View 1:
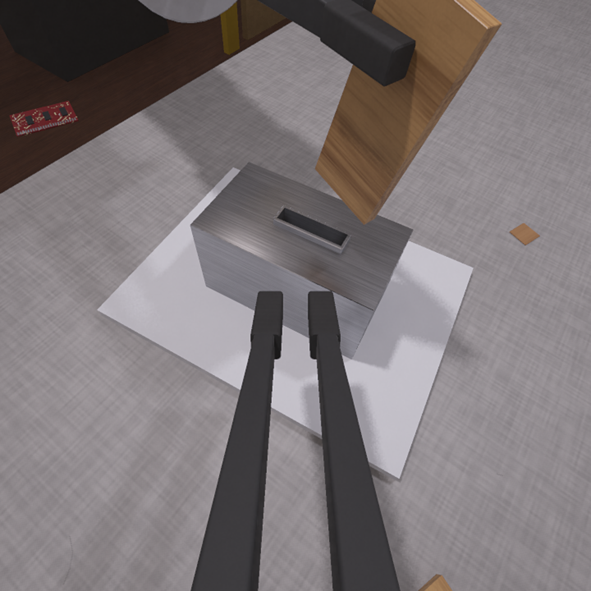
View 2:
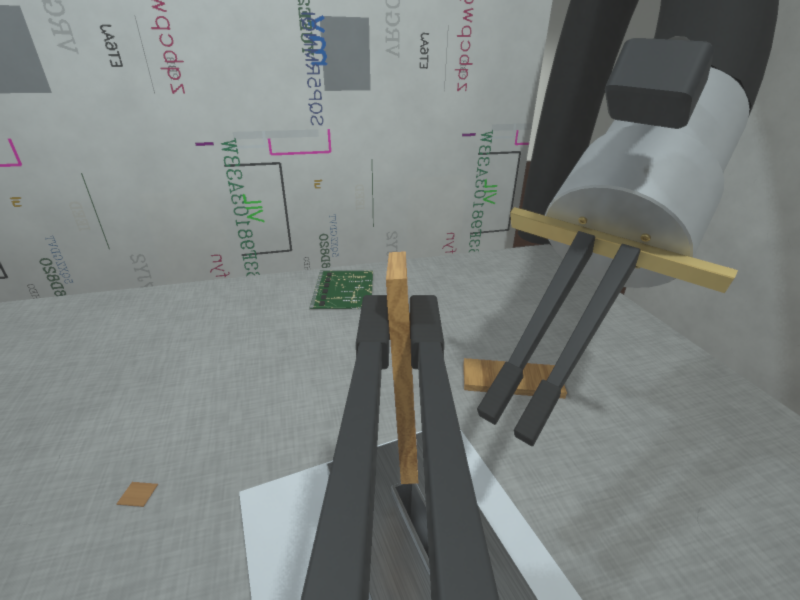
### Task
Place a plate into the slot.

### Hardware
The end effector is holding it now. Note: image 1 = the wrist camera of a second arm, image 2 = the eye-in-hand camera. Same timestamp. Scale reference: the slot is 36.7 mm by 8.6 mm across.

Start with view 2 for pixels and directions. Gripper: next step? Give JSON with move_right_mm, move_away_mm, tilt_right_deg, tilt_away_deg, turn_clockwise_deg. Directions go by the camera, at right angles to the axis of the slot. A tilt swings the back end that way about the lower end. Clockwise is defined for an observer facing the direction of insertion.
{"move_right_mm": 6.5, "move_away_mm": -11.1, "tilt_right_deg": 5, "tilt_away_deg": -10, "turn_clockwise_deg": -23}
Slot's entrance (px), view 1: (312, 226)
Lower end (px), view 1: (343, 193)
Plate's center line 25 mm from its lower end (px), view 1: (365, 151)
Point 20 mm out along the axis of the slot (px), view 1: (315, 197)
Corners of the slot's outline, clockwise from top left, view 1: (284, 207), (348, 234), (341, 246), (276, 217)
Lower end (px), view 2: (409, 452)
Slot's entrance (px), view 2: (421, 519)
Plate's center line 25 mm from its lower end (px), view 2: (405, 401)
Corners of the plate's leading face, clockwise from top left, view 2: (401, 426), (415, 426), (418, 483), (401, 484)
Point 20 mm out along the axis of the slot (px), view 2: (422, 489)
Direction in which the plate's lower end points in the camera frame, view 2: [0.06, 0.94, 0.35]
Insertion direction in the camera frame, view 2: [-0.01, 0.86, 0.51]
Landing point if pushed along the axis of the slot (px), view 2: (407, 494)
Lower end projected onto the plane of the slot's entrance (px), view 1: (335, 235)

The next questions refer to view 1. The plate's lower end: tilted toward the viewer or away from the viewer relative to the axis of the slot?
Away

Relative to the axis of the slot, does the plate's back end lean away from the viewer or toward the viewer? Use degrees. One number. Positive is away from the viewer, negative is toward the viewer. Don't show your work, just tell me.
-4

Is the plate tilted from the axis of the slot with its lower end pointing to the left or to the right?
Left

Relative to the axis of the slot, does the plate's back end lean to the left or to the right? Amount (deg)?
10° right
